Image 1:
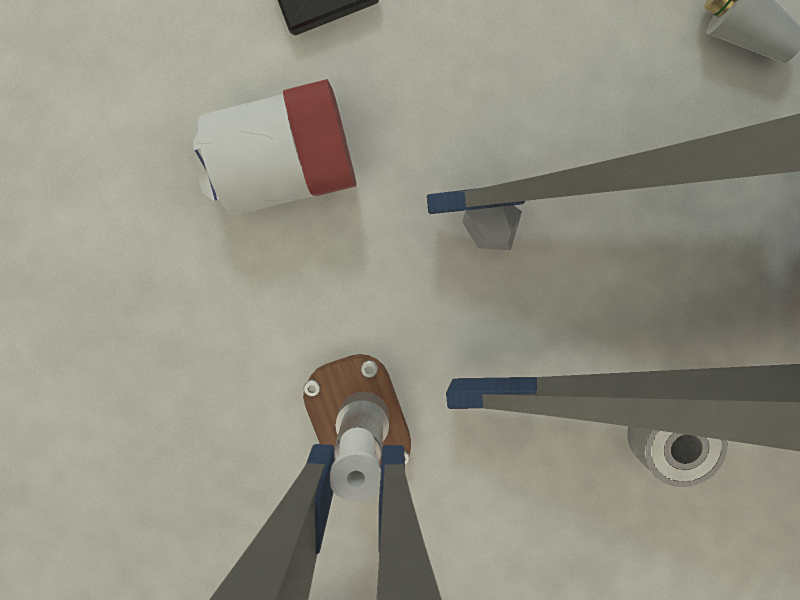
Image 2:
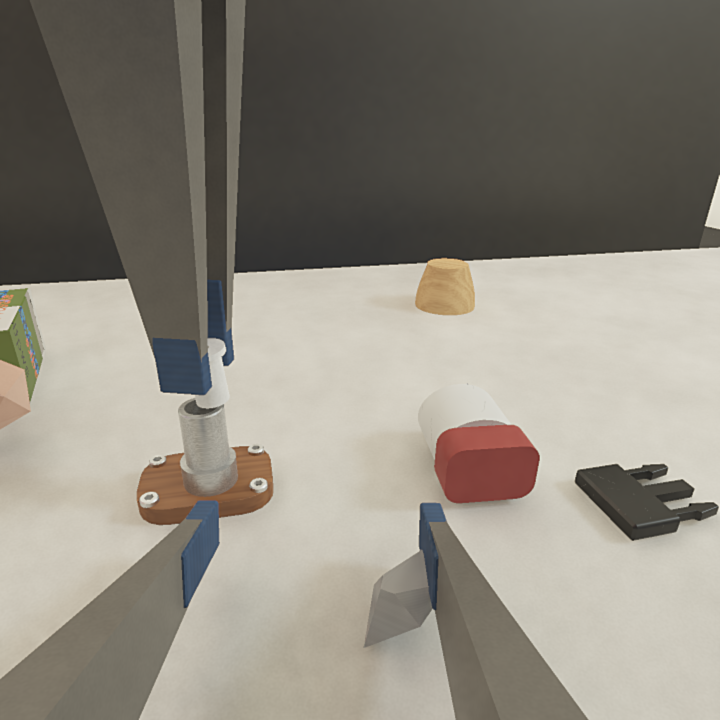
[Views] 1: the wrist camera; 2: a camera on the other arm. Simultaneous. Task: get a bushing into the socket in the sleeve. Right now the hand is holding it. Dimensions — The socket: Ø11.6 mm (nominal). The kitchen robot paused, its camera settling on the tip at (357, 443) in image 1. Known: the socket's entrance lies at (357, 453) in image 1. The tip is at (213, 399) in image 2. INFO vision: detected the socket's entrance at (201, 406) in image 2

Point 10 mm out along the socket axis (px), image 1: (355, 467)
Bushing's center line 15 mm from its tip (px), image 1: (356, 469)
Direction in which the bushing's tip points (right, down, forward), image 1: [-0.06, -0.24, 0.97]
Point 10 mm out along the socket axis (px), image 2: (197, 381)
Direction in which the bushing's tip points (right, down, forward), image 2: [0.07, 0.88, 0.46]
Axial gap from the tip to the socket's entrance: 3.3 mm
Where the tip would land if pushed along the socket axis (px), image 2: (214, 407)
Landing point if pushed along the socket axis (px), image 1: (358, 439)

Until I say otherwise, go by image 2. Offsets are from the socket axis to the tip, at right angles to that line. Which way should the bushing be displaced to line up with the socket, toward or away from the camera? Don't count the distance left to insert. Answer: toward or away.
away

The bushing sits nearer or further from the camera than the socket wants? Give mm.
Nearer, 2.2 mm.
